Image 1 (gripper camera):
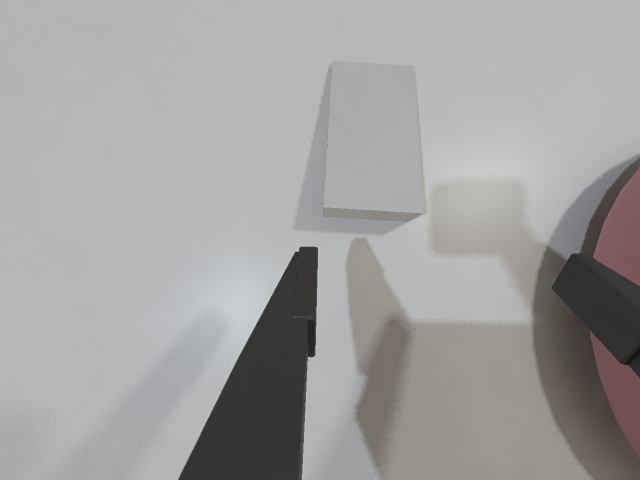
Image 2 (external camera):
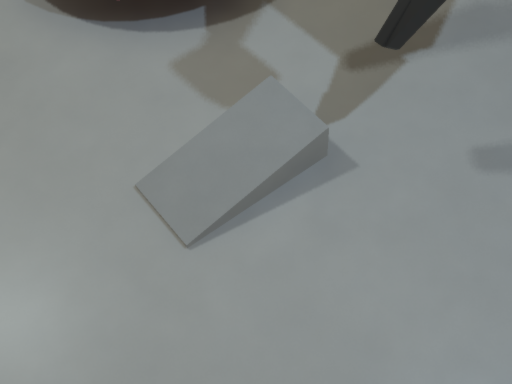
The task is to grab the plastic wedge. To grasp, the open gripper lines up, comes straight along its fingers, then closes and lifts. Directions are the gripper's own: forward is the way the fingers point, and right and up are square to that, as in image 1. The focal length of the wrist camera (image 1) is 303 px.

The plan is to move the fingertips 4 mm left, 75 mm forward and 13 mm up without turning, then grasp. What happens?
It's held firmly, and lifts cleanly.

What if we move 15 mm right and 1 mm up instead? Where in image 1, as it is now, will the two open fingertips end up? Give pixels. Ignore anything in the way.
(361, 263) and (604, 269)

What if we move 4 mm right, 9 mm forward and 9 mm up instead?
(330, 228) and (566, 234)
